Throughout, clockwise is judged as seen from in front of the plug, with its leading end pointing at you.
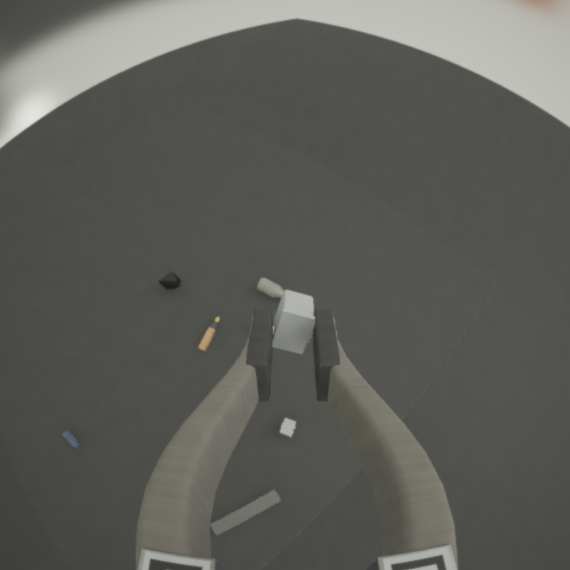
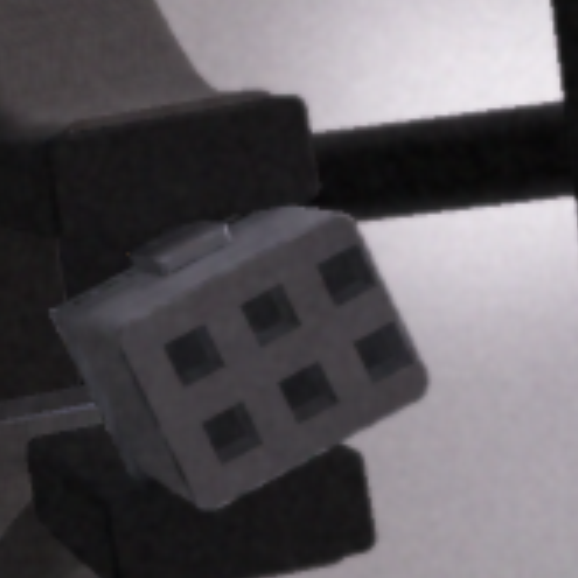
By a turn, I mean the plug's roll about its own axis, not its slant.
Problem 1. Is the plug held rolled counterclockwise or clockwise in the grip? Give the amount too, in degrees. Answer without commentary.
counterclockwise, 17°
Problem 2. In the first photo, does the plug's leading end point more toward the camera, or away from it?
away
